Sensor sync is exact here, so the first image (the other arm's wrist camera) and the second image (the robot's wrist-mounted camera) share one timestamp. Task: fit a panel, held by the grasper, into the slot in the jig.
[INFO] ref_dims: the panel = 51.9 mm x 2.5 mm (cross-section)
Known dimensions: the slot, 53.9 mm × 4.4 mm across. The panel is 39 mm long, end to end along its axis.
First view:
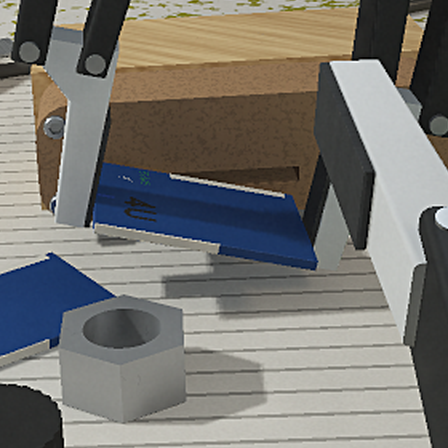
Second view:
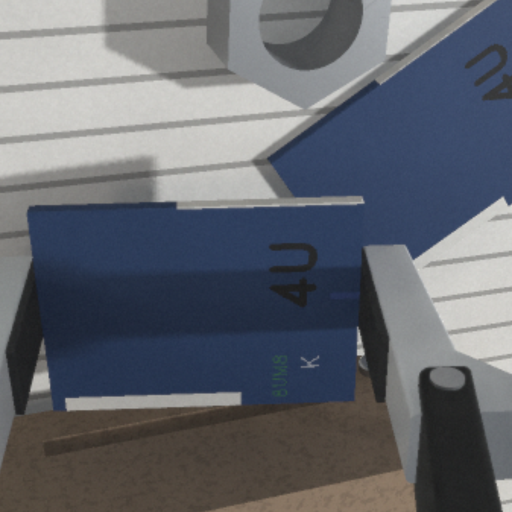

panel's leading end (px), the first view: [192, 182]
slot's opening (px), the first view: [195, 179]
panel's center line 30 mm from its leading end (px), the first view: [202, 231]
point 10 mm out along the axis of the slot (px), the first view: [199, 194]
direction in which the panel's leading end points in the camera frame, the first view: [0.00, -0.31, 0.95]
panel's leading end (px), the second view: [204, 402]
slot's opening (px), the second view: [197, 419]
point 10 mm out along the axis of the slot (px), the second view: [195, 373]
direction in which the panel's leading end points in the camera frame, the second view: [0.02, 0.87, 0.50]
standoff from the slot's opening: 0.4 cm
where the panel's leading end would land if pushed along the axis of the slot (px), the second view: [205, 422]
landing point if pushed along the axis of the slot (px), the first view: [191, 175]

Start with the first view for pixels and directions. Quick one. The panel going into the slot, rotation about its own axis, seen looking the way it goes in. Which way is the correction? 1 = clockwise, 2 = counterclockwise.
2

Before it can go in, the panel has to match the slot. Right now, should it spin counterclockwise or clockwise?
counterclockwise

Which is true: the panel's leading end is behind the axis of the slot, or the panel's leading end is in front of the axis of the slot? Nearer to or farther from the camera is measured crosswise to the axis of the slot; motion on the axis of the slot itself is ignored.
in front

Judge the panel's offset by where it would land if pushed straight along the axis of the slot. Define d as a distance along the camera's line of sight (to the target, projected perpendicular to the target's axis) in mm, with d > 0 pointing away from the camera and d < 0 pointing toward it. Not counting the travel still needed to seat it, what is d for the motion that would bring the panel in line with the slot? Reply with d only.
1
